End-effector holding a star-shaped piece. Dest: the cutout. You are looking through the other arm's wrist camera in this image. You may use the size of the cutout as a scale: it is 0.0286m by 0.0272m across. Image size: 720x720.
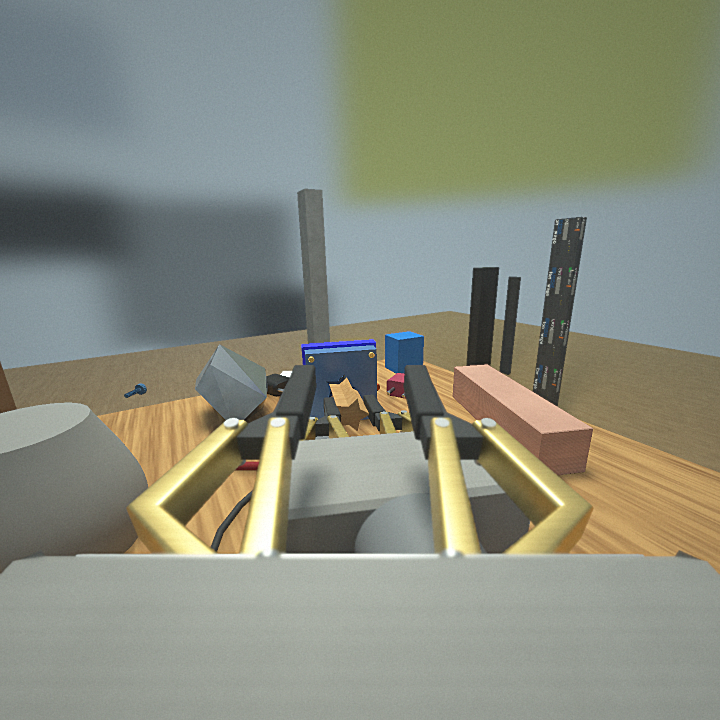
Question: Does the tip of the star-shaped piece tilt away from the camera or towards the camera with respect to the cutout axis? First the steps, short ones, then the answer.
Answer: If it were straight, the star-shaped piece would be seen about 23° from end-on
It's seen about 21° from end-on
Its tail end leans 23 - 21 = 2° towards the camera, so its tip points away from the camera
Final answer: away
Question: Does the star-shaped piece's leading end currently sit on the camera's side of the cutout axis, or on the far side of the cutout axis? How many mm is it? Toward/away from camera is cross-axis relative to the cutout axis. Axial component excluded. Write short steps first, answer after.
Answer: Tip at (342, 392), cutout at (339, 389)
Gap along the axis ≈ 19.8 mm
Pushed straight in, it lands at (339, 384)
Its miss has a component of 4.9 px towards the camera
Scale that way ≈ 0.93 px/mm
Offset = 4.9 / 0.93 = 5.3 mm
Final answer: camera's side, 5.3 mm
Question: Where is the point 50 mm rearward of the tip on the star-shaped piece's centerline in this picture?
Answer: (350, 412)
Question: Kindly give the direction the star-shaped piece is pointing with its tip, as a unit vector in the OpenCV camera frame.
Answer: [-0.19, -0.24, 0.95]
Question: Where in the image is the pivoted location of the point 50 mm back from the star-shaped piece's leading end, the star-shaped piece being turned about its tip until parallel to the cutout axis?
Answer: (350, 415)
